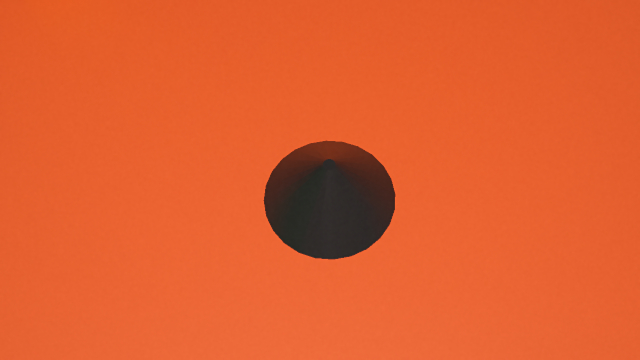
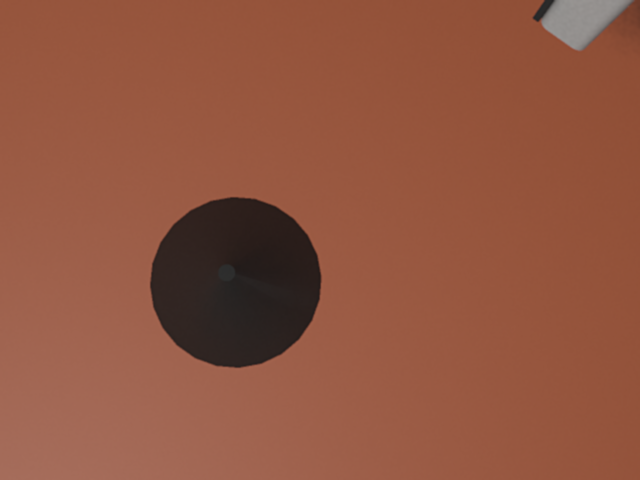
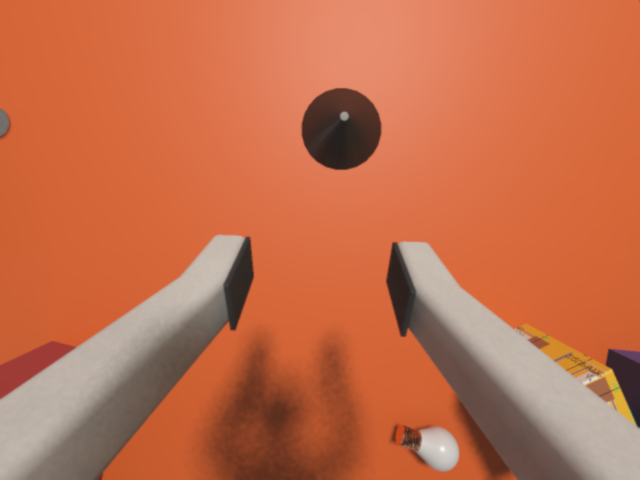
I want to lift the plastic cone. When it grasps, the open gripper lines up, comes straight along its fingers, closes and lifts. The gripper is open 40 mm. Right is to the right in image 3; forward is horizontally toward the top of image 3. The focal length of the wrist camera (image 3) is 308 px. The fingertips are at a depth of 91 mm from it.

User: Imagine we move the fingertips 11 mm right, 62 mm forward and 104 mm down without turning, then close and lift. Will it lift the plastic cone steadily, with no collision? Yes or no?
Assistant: No

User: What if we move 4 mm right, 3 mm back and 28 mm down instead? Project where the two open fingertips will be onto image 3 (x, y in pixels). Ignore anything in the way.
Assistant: [279, 254] and [383, 258]

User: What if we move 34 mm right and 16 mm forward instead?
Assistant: [369, 203] and [508, 208]

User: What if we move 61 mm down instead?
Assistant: [280, 240] and [362, 243]

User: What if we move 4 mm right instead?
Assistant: [266, 257] and [402, 262]

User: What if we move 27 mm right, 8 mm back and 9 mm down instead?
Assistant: [342, 276] and [466, 281]

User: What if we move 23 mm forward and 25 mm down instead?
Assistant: [267, 185] and [375, 189]

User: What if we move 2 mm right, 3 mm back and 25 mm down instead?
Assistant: [272, 255] and [379, 259]
